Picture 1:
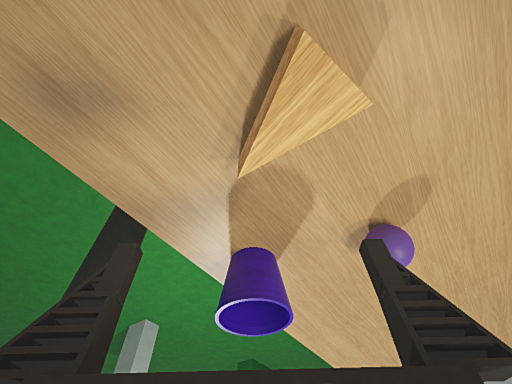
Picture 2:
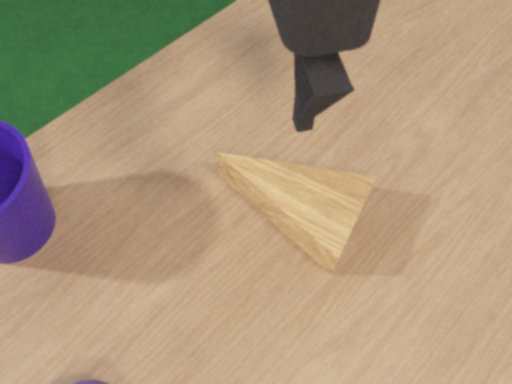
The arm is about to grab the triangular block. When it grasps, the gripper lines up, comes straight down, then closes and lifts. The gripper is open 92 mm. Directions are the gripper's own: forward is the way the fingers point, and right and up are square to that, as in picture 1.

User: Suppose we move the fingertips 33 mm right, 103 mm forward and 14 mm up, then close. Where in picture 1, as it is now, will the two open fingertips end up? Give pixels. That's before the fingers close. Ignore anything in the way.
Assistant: (230, 116) and (363, 115)

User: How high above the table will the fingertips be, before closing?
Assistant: 25 mm

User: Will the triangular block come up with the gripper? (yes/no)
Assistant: yes

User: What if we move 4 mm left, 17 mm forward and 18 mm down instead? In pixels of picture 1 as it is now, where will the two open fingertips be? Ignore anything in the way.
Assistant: (153, 243) and (332, 241)

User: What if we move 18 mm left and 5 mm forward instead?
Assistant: (103, 239) and (315, 236)

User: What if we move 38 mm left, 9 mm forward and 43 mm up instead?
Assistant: (3, 147) and (272, 145)

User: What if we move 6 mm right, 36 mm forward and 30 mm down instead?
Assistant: (184, 233) and (338, 230)

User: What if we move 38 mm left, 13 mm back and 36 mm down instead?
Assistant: (71, 323) and (270, 318)

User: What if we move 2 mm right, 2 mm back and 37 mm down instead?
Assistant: (164, 298) and (347, 295)

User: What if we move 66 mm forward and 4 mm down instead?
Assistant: (176, 168) and (323, 166)
